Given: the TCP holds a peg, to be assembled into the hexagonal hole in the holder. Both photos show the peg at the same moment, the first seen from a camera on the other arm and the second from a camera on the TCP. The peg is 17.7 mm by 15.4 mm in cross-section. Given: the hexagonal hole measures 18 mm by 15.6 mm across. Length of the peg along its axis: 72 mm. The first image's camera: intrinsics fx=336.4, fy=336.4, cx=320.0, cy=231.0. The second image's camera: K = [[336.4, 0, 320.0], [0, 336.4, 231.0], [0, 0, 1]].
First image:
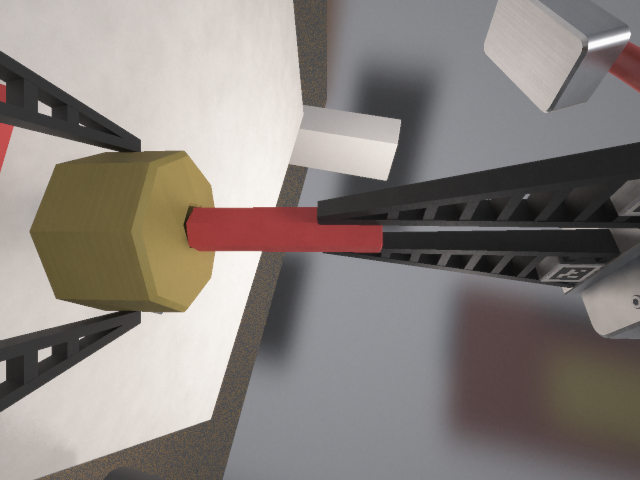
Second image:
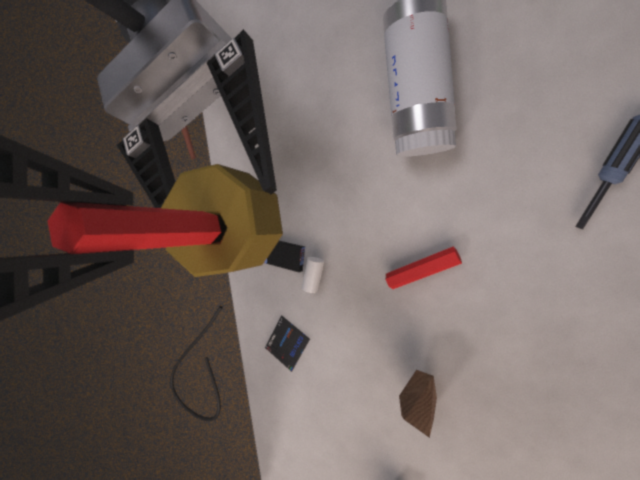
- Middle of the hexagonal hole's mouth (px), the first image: (195, 225)
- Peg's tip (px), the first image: (195, 229)
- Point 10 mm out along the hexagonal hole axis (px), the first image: (219, 225)
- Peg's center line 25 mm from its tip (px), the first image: (257, 229)
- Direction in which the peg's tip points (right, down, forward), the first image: [-1.00, 0.00, 0.09]
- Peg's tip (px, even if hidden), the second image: (207, 227)
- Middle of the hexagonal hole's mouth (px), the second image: (211, 228)
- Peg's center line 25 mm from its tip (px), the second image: (172, 227)
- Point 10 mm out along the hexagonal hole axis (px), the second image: (199, 228)
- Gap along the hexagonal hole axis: 1 mm
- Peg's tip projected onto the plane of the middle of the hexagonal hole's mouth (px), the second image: (208, 227)
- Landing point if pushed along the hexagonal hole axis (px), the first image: (194, 229)

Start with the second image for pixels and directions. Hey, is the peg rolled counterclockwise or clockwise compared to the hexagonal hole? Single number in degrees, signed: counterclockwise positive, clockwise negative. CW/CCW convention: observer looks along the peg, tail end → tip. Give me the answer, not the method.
-17

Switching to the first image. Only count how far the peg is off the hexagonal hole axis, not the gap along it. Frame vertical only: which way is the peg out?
Toward the bottom

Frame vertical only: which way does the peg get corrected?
Toward the top
